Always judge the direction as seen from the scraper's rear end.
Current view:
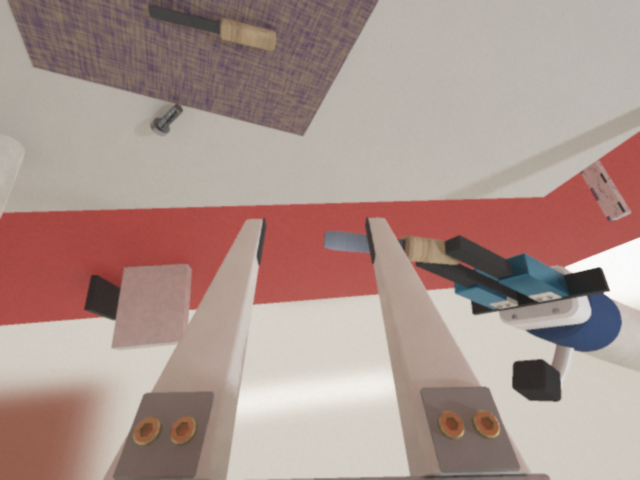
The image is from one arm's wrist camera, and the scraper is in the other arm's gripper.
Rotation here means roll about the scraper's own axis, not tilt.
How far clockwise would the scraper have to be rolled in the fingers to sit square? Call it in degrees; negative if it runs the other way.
19.4
